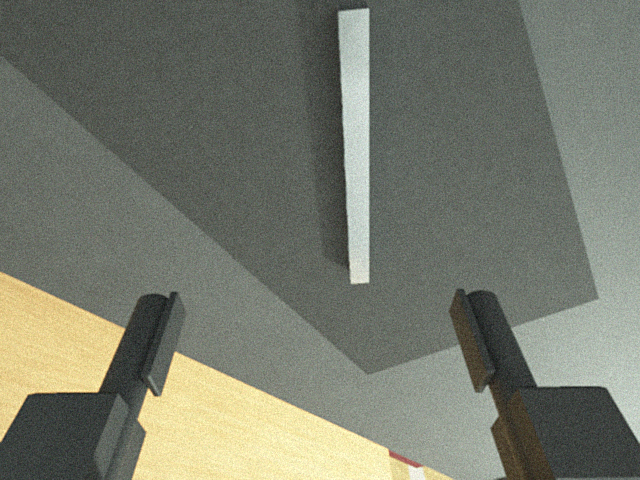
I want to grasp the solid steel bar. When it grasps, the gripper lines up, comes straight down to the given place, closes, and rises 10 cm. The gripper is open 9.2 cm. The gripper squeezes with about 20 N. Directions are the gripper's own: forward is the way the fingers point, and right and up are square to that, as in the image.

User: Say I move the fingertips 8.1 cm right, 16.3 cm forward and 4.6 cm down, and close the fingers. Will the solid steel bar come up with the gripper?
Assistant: No

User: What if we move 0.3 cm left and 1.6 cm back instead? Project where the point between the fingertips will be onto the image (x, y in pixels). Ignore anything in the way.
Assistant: [307, 341]

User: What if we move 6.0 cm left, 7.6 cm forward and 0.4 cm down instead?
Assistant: [194, 186]
